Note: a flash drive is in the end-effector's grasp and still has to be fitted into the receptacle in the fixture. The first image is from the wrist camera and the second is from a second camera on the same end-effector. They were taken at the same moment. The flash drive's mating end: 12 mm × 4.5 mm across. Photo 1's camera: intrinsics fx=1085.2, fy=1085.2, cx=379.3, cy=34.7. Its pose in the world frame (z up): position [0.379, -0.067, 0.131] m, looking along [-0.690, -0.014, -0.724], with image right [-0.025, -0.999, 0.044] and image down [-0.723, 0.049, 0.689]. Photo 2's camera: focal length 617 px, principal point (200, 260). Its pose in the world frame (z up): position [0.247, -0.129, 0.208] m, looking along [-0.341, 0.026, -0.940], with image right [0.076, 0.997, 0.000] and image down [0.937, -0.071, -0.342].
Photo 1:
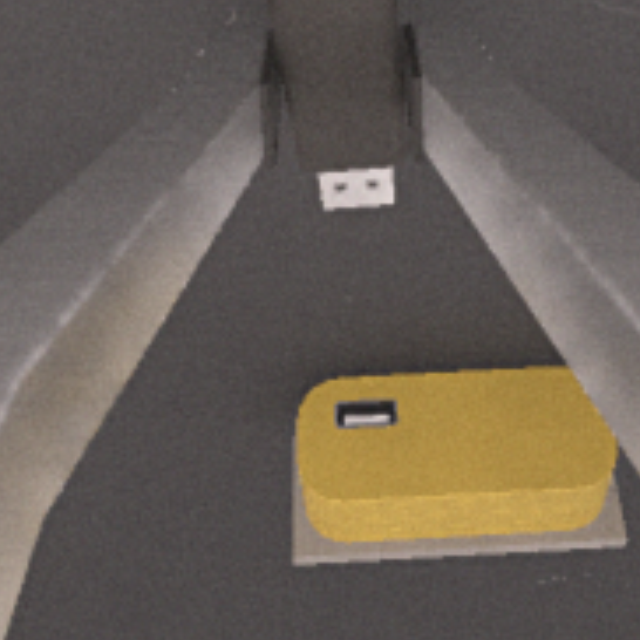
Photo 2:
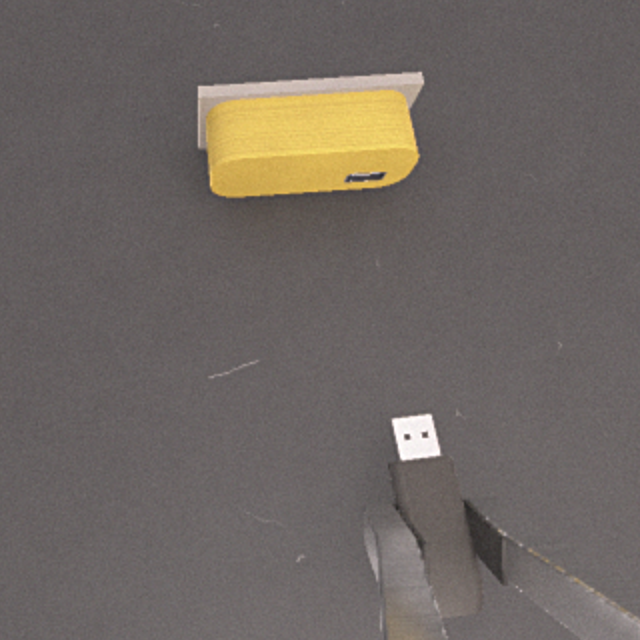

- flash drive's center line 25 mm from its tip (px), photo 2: (429, 505)
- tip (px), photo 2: (409, 417)
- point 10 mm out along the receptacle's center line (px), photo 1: (364, 391)
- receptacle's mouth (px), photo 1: (366, 413)
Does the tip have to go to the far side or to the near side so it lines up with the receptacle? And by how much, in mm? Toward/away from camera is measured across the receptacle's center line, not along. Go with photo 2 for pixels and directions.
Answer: 3.7 mm to the far side
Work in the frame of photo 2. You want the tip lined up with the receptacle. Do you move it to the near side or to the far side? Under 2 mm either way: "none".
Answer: far side
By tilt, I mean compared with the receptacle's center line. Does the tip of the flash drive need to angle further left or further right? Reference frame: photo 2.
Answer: Further right
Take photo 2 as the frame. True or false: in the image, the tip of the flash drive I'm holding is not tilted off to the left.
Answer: False
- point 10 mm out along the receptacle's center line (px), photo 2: (370, 202)
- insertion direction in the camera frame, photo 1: [0.03, 0.72, 0.69]
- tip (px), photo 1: (359, 196)
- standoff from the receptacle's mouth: 82.7 mm
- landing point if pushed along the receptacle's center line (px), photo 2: (363, 172)
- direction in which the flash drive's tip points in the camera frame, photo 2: [-0.12, -0.93, 0.34]
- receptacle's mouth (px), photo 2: (365, 177)
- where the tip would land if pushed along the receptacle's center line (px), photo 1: (373, 427)
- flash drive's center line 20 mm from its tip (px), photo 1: (348, 117)
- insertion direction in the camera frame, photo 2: [-0.08, -0.94, 0.34]
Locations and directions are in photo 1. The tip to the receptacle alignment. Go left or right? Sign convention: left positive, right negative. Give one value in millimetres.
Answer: 1.3
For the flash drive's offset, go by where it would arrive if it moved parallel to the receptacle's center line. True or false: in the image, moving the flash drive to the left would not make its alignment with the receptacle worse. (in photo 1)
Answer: True
